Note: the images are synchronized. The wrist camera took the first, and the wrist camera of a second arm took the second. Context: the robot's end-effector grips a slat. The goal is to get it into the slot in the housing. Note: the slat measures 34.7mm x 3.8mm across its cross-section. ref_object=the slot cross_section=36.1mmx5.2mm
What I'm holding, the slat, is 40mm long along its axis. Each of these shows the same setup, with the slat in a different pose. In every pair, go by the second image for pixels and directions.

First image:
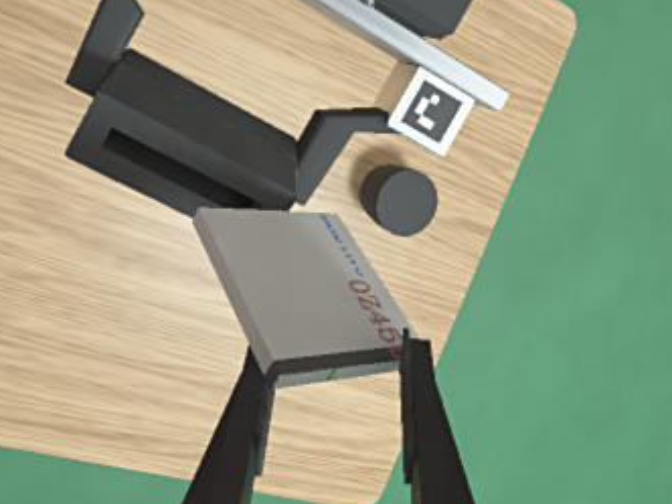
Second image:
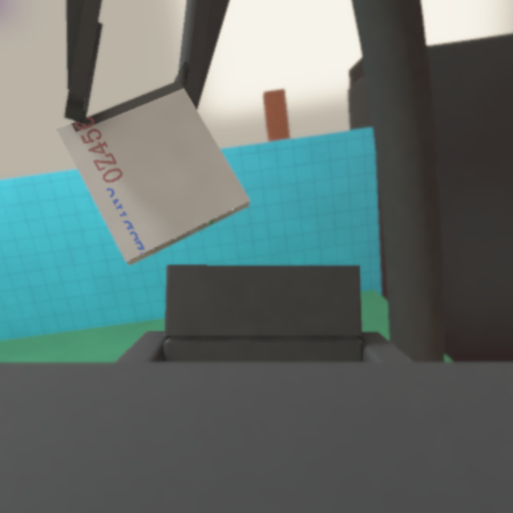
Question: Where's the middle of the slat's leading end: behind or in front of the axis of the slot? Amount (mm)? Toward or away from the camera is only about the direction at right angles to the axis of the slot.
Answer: in front, 3.6 mm
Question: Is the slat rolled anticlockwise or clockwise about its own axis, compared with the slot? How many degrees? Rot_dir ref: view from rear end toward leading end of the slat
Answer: anticlockwise, 7°
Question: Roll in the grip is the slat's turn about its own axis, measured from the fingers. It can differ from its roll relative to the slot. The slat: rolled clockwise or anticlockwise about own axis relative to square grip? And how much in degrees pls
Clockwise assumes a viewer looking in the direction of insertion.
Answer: clockwise, 28°
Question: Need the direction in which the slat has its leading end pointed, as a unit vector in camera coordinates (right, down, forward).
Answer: [0.49, 0.86, -0.13]
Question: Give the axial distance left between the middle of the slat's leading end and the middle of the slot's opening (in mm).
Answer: 8.7 mm

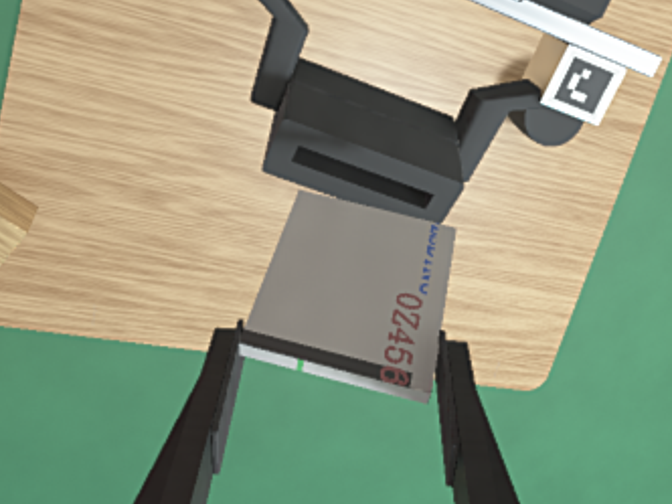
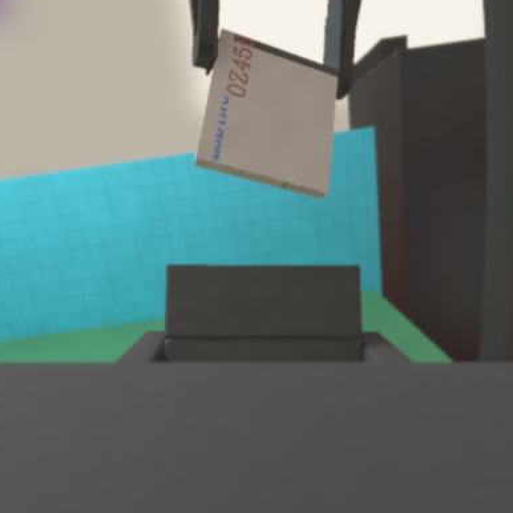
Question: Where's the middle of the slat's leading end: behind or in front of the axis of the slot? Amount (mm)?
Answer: in front, 7.5 mm
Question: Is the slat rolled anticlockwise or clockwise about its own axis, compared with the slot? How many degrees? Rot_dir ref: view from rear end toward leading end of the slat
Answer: anticlockwise, 15°
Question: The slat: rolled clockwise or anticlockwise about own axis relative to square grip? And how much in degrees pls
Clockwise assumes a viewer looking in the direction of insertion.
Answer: clockwise, 5°
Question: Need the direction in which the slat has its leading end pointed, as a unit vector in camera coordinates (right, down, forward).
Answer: [-0.13, 0.95, -0.27]
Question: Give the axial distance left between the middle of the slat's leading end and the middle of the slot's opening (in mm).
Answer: 21.8 mm

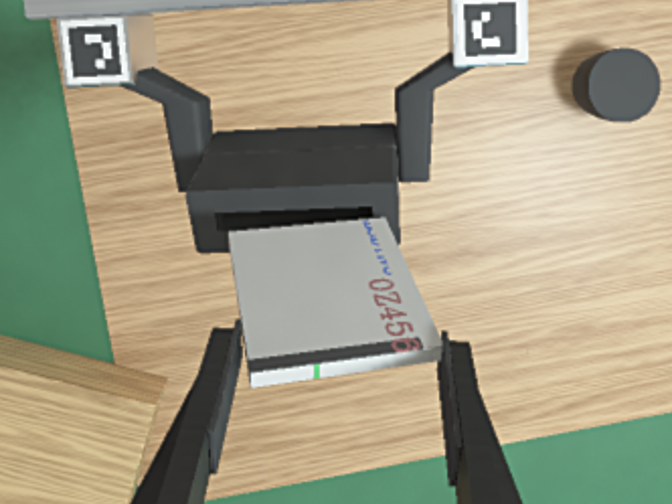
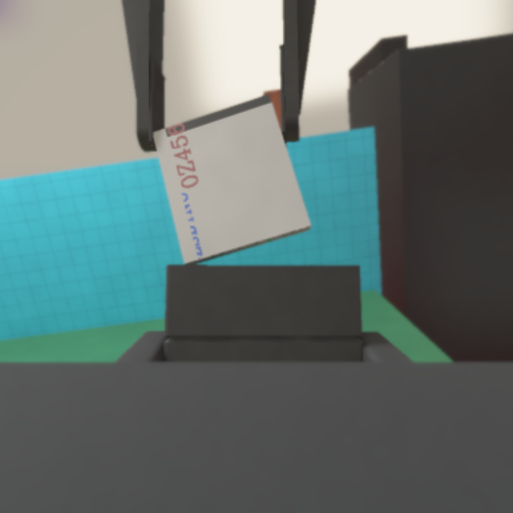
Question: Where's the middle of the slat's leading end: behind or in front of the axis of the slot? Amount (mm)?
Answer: in front, 0.5 mm
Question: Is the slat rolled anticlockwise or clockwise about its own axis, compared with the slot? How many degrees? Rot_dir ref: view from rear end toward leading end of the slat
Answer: clockwise, 7°
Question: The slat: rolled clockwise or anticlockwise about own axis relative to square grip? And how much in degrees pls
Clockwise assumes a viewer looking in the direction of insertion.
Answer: clockwise, 1°
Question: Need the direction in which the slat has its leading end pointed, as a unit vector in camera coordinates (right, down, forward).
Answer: [0.27, 0.95, -0.19]
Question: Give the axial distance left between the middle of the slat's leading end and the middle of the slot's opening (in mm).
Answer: 5.8 mm

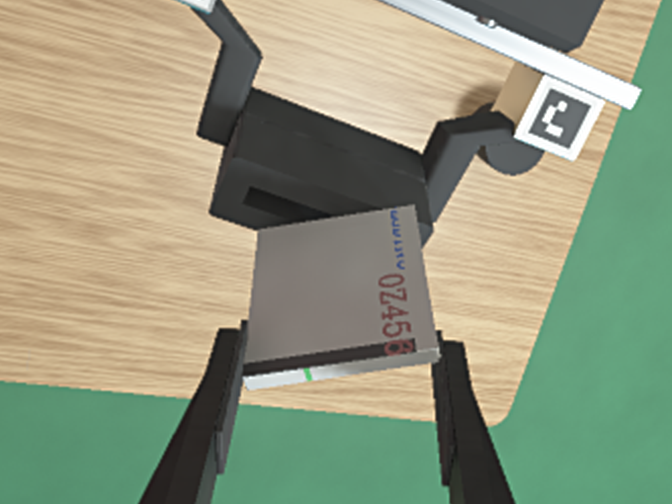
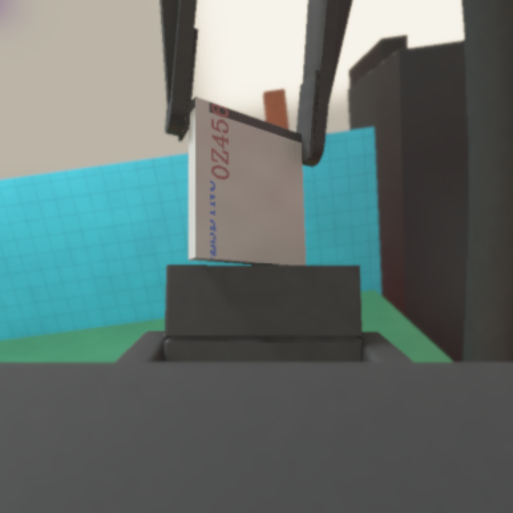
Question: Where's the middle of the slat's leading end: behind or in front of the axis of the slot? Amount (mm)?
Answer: in front, 1.7 mm
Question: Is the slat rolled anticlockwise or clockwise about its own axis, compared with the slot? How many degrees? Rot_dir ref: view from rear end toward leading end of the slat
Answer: anticlockwise, 35°
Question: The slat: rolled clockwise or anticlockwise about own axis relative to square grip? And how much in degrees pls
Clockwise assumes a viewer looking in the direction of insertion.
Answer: anticlockwise, 13°
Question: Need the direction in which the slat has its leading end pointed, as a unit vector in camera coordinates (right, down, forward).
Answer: [0.02, 0.99, -0.12]
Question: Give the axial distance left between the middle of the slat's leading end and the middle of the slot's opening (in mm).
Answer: 1.1 mm

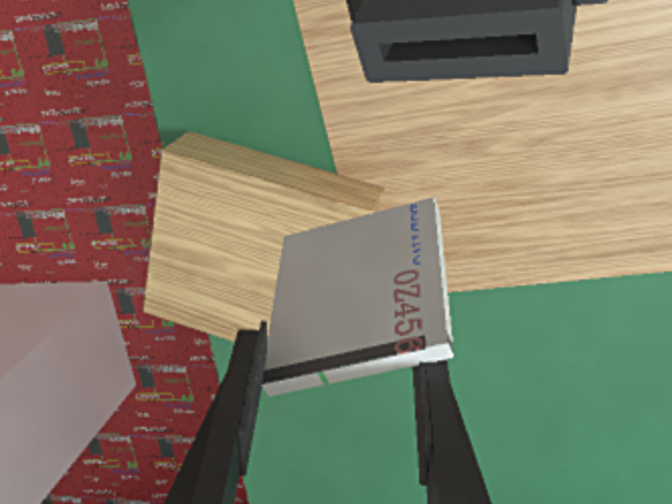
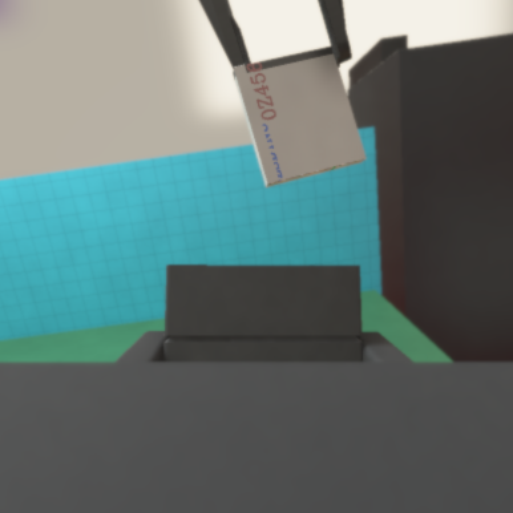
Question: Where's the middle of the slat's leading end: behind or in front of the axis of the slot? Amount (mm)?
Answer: behind, 23.0 mm
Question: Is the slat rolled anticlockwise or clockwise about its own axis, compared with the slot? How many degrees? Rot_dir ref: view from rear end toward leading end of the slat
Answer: anticlockwise, 6°
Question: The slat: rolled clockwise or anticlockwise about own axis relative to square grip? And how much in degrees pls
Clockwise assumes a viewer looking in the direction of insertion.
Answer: anticlockwise, 23°
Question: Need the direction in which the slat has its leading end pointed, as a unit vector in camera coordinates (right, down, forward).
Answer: [0.28, 0.96, -0.02]
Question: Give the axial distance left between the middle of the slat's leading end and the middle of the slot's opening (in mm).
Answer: 34.7 mm
